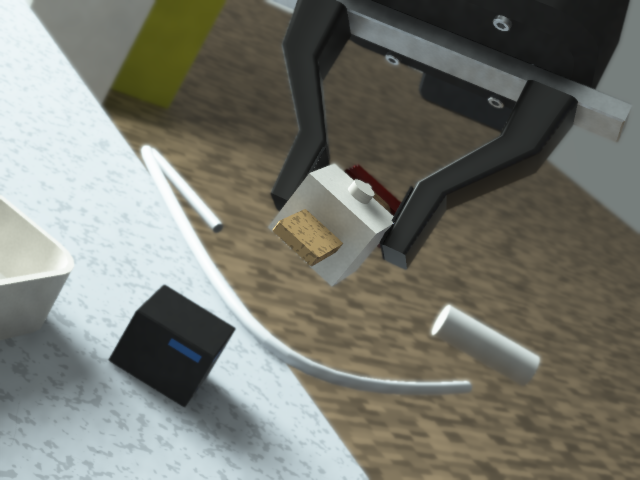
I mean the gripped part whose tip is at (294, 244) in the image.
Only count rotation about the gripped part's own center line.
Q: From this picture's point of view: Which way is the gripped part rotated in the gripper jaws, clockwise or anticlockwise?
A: Clockwise
